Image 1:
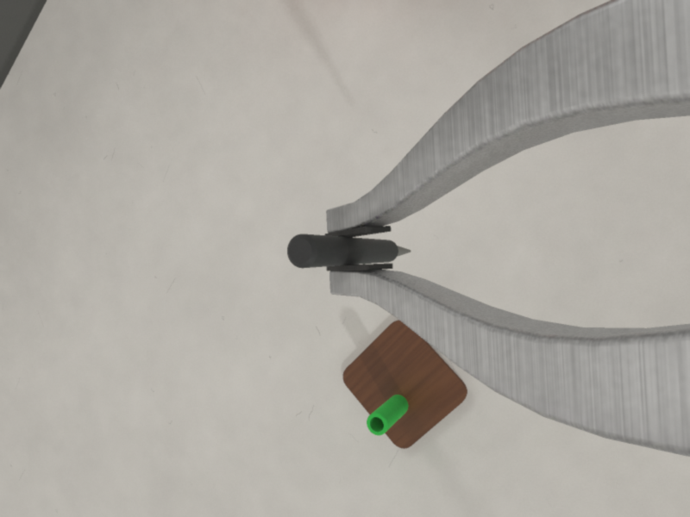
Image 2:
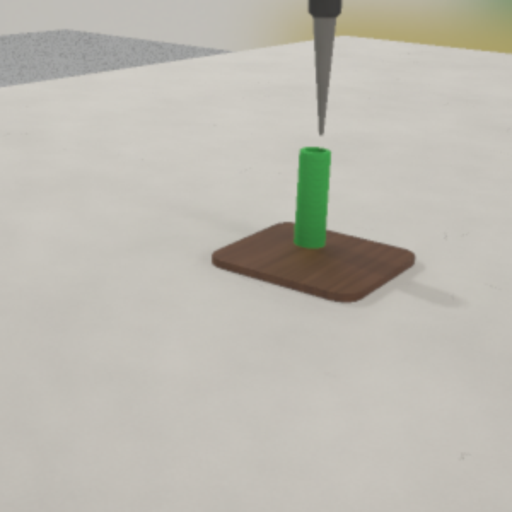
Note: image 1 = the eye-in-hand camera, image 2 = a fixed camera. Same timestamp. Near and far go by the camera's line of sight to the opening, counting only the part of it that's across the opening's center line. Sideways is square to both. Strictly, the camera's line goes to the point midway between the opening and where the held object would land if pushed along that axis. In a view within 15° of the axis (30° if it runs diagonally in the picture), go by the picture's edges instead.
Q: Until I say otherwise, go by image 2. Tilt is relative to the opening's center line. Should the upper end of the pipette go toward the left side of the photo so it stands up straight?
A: No
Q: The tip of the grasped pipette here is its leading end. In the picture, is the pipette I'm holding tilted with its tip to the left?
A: No
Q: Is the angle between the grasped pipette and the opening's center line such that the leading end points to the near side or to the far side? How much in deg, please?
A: far side, 1 degree
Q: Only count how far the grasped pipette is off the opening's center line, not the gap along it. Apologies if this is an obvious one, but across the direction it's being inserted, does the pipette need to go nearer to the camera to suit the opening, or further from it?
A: further
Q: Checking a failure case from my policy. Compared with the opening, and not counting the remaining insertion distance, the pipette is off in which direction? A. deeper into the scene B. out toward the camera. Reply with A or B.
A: B
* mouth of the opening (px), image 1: (376, 424)
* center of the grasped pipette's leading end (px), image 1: (409, 251)
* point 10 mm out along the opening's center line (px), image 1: (368, 431)
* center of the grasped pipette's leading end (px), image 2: (321, 135)
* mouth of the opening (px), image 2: (315, 150)
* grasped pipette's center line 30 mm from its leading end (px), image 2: (324, 12)
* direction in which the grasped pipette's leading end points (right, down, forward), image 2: [0.00, 0.98, 0.21]
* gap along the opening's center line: 23.9 mm
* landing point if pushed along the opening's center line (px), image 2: (315, 228)
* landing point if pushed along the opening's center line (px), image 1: (425, 251)
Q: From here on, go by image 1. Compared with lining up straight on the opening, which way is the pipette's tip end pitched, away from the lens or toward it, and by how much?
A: Away from the lens, 2°
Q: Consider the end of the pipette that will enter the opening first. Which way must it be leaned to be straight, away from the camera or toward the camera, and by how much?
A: Toward the camera, 2°
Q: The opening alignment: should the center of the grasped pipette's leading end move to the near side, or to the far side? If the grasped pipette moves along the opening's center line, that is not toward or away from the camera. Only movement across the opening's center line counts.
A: far side
